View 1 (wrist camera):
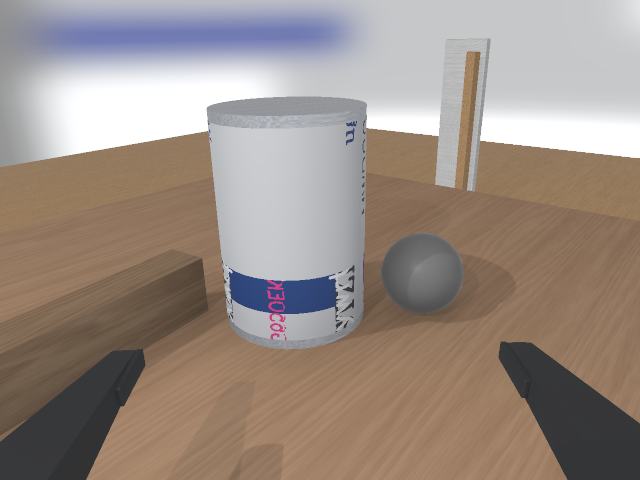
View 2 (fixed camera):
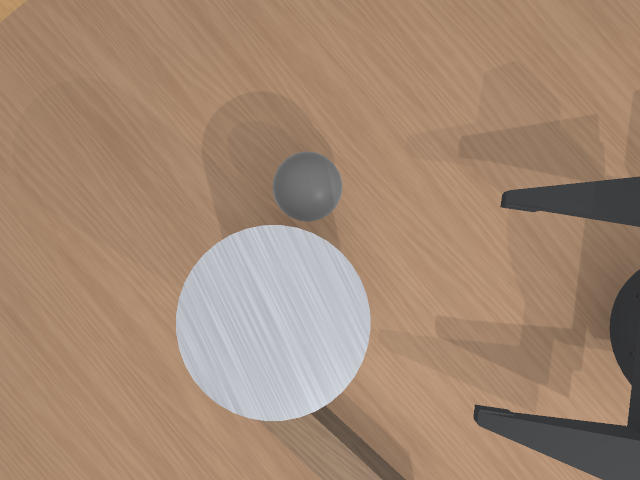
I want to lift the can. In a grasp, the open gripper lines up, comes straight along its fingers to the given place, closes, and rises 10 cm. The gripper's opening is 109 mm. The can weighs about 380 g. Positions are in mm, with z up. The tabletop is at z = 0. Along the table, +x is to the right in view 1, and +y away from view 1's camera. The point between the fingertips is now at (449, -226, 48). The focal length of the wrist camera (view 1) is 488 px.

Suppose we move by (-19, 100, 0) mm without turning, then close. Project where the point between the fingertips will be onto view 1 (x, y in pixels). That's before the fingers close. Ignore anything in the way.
(283, 235)

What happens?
It's held firmly, and lifts cleanly.

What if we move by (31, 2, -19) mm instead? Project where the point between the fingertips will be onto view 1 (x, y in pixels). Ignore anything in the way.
(416, 396)

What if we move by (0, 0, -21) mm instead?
(322, 406)

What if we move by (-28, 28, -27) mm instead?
(248, 369)

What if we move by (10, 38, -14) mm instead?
(348, 324)
